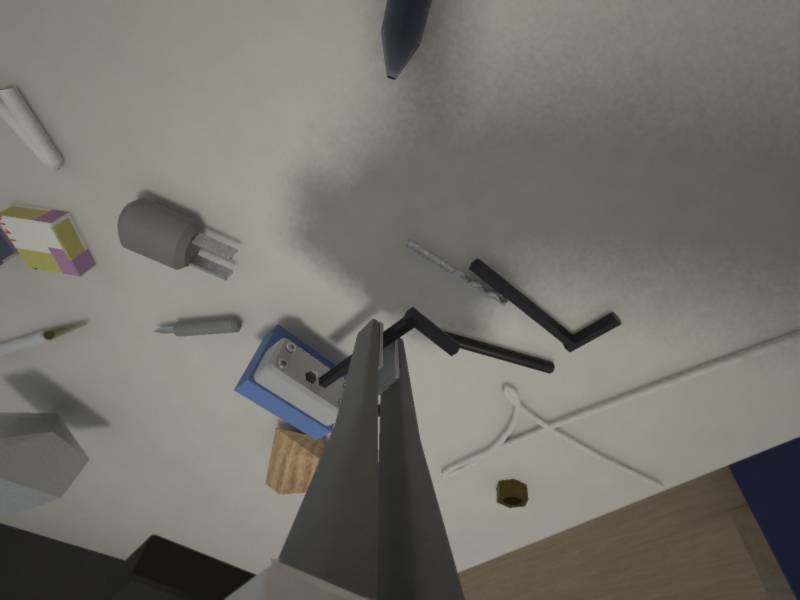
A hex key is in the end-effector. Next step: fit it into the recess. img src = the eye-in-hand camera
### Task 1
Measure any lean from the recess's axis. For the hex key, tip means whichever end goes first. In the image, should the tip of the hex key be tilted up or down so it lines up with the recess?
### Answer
up

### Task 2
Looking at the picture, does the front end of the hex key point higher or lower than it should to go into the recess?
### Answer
lower

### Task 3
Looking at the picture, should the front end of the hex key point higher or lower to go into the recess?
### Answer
higher

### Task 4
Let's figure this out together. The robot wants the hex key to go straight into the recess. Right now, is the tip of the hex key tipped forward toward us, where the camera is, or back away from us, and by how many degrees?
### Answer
Back away from us, 1.5 degrees.

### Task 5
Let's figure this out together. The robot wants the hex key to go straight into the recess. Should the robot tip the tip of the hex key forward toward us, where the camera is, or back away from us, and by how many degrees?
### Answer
Forward toward us, 1.5 degrees.

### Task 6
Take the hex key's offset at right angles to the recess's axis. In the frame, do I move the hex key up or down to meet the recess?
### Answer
up

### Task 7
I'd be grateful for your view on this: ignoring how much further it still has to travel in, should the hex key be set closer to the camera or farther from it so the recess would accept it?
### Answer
closer
